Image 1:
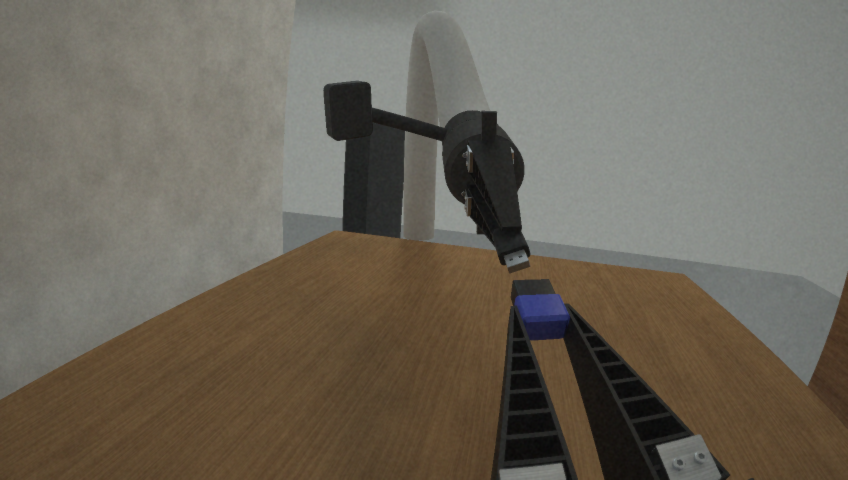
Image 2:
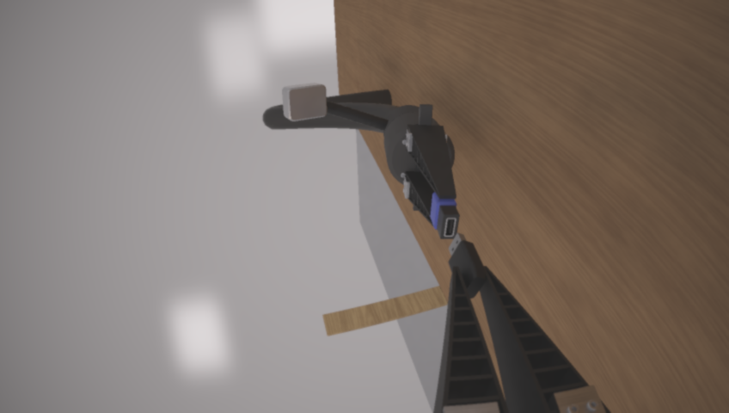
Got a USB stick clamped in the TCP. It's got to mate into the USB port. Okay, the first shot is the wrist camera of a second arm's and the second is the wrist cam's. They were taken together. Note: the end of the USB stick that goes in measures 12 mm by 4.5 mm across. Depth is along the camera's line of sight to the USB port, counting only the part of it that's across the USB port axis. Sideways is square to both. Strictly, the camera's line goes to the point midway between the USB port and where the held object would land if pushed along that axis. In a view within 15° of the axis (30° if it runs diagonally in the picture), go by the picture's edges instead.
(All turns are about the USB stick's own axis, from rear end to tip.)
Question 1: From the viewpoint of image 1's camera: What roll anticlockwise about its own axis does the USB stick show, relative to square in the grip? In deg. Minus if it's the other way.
+20

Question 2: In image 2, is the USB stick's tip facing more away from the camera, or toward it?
away

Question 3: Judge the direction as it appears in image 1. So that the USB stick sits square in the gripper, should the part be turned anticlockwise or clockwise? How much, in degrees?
clockwise, 20°
